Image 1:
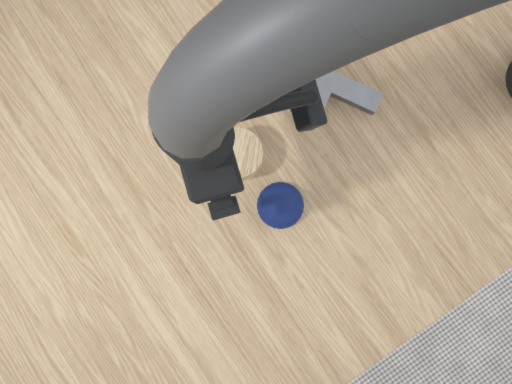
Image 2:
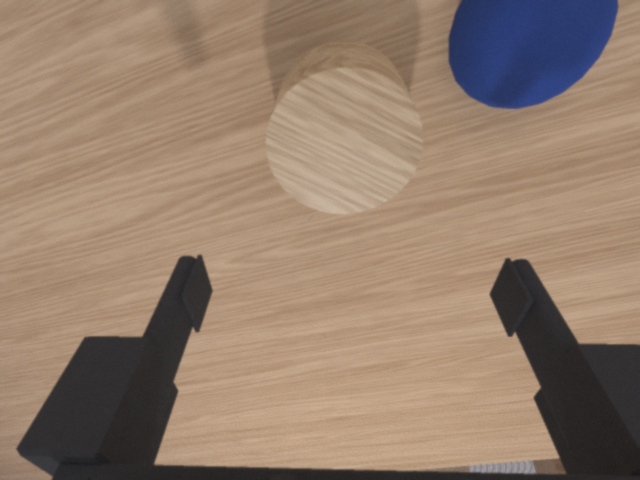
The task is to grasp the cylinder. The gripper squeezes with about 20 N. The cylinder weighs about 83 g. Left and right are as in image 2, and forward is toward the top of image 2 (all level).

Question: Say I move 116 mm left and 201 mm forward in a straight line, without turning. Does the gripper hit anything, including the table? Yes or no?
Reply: No
